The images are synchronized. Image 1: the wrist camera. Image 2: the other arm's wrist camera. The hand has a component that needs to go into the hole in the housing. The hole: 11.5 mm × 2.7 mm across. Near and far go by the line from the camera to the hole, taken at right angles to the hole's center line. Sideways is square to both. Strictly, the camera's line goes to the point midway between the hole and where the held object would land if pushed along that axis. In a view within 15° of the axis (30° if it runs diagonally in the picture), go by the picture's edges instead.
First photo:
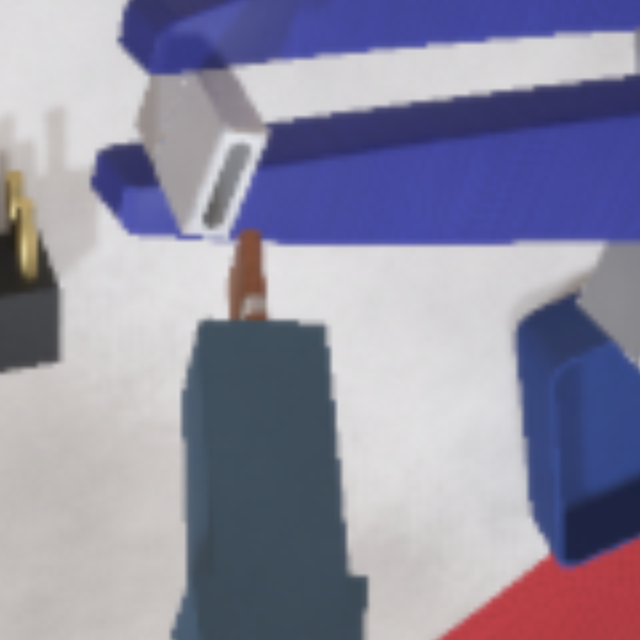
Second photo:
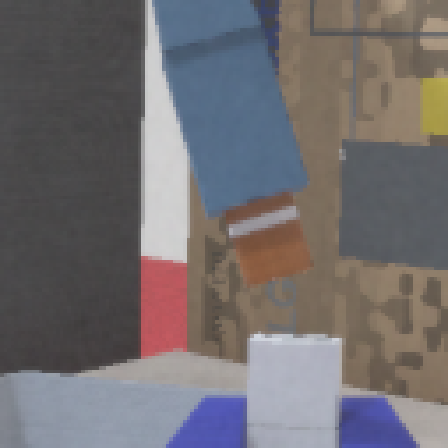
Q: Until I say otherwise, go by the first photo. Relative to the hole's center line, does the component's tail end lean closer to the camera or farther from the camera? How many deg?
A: 12.0° farther
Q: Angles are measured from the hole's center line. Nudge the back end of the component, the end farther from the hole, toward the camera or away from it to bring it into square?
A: Toward the camera
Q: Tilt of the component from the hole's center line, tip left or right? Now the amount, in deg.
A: 17.2° right
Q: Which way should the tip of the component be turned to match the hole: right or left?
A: Left
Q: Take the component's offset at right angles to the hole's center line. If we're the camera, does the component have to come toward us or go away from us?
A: toward us
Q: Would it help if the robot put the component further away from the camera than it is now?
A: No
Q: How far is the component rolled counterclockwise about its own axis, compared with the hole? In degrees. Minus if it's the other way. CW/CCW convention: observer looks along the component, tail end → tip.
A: 14.9
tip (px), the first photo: [243, 258]
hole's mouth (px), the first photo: [226, 186]
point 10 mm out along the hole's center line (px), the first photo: [253, 241]
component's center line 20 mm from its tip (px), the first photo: [255, 428]
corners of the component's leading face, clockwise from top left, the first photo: [240, 228], [262, 229], [247, 285], [226, 285]
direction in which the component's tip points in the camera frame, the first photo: [0.03, -0.89, 0.46]
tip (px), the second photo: [280, 278]
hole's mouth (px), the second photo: [296, 337]
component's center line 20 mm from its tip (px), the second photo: [243, 156]
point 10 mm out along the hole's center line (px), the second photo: [298, 274]
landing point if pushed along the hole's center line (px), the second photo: [279, 337]
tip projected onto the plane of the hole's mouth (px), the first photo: [219, 206]
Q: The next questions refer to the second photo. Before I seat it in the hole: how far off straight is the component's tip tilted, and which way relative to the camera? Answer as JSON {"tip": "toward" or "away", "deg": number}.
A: {"tip": "toward", "deg": 9.0}
